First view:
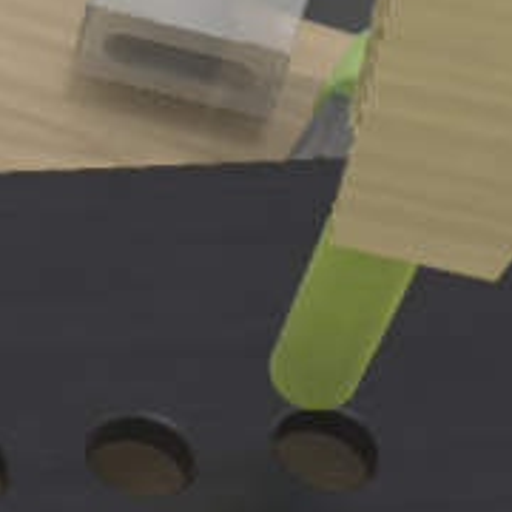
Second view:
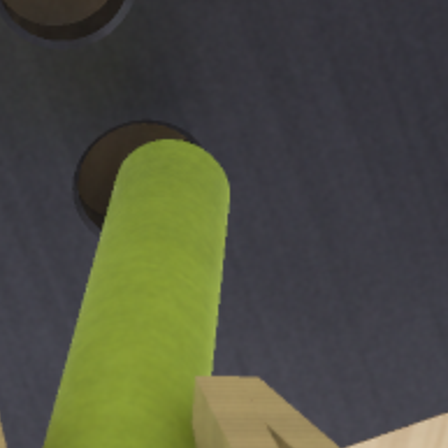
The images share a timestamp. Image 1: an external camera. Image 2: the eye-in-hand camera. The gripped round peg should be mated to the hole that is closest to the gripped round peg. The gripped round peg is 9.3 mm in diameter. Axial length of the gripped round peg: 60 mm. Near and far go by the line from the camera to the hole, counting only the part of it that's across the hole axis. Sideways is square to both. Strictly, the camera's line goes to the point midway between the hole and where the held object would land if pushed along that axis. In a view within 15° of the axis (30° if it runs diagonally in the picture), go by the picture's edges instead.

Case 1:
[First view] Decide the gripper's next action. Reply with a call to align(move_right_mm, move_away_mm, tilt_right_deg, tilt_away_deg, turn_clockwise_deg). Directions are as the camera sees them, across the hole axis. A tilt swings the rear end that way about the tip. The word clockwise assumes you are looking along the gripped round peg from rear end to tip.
align(4.2, 0.2, -2, 16, 0)
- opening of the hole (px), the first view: (327, 444)
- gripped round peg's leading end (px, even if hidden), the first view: (311, 375)
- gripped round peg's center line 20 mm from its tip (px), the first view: (352, 287)
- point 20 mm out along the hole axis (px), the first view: (377, 322)
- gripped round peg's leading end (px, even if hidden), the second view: (173, 186)
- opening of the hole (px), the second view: (143, 185)
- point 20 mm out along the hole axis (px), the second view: (191, 290)
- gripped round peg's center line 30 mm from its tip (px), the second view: (140, 360)
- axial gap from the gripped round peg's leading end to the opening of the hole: 9.6 mm
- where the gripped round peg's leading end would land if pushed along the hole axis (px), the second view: (151, 142)
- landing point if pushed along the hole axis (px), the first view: (289, 432)
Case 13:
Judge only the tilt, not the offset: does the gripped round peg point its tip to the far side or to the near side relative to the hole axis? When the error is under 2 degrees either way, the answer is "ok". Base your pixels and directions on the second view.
far side
